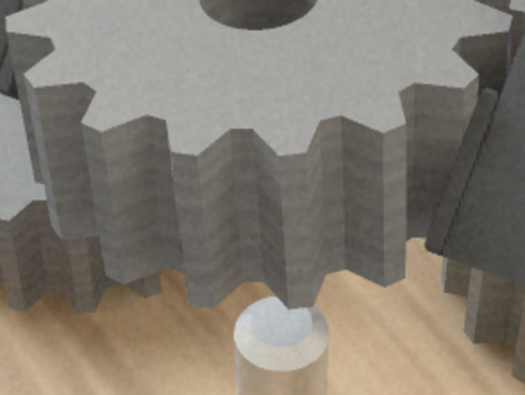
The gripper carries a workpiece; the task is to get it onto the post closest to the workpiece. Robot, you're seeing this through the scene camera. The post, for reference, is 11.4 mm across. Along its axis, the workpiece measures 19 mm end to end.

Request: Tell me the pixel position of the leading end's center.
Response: [269, 146]

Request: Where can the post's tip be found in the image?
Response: [281, 322]

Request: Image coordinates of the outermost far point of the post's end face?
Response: [281, 298]

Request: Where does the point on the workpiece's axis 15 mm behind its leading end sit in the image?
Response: [261, 27]

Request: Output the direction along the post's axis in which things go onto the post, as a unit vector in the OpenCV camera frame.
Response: [0.01, 0.57, 0.82]

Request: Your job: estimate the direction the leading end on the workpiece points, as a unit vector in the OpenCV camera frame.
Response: [0.05, 0.67, 0.74]

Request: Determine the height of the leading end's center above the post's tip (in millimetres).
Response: 31.6 mm

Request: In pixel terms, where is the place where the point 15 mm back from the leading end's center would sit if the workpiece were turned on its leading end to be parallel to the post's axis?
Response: [268, 40]

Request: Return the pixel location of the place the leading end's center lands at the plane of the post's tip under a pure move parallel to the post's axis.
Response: [271, 332]

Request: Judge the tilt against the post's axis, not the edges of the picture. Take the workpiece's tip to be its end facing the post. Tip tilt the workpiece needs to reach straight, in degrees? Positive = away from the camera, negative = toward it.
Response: +8°

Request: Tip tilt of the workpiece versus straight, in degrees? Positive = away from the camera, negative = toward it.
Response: -8°

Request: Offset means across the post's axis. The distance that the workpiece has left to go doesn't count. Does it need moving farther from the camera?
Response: Yes.

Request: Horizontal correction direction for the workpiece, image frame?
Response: right

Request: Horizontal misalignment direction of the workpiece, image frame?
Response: left
